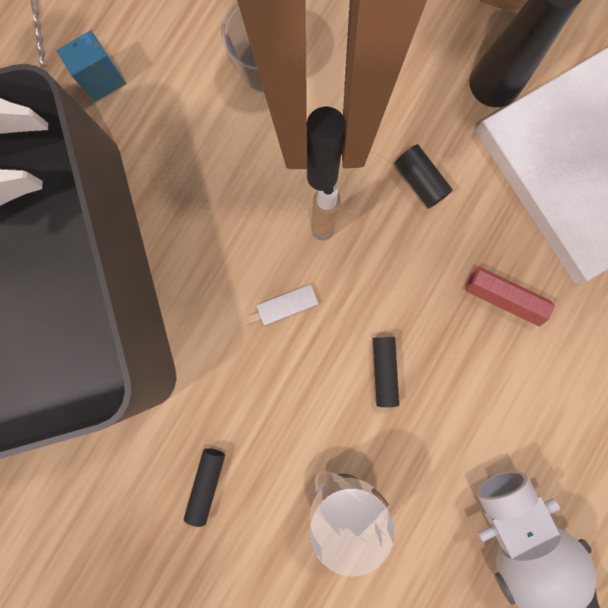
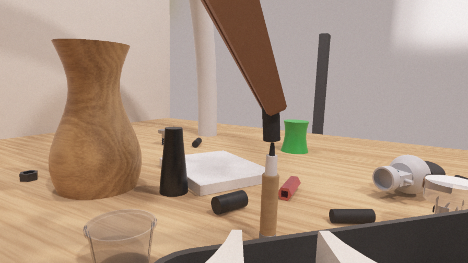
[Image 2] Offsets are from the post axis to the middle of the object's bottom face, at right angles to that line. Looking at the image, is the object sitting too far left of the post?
Yes

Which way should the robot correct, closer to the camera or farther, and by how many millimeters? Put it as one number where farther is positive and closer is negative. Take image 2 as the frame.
+2.9 mm

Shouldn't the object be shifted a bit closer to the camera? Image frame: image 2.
No

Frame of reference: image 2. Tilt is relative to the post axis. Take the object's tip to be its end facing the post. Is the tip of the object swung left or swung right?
It's swung right.
